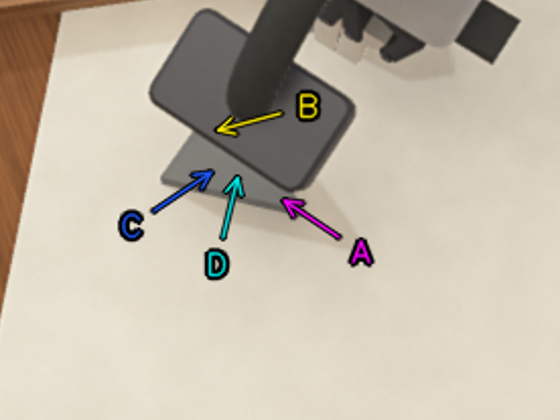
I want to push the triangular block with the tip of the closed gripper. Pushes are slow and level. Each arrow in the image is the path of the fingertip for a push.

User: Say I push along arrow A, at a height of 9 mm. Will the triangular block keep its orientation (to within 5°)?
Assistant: Yes.
